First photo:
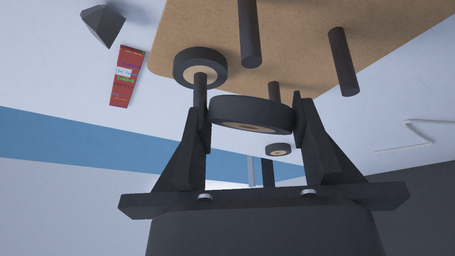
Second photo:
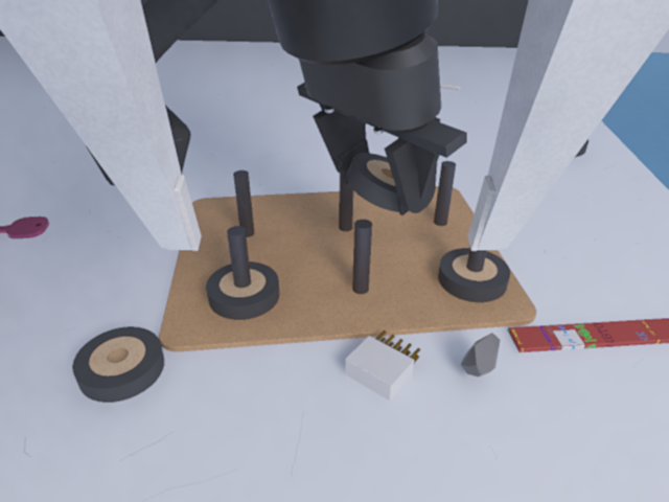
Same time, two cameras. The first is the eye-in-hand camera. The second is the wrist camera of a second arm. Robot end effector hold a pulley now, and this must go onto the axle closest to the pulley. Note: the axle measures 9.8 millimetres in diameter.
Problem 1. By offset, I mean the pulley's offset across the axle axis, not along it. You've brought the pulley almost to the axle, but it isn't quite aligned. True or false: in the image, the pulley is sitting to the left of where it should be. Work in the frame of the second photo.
False

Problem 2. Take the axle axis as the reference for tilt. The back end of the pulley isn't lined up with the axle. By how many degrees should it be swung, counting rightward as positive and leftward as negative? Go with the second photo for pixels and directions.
-20°

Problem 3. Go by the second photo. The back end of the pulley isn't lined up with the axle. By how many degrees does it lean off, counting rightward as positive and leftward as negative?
+20°

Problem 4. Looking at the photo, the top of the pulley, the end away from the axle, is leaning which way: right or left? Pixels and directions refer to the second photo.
right

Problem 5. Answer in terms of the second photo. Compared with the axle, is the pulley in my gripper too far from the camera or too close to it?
It's too far from the camera.

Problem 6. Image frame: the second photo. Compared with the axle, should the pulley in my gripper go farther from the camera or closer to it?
It should go closer to the camera.
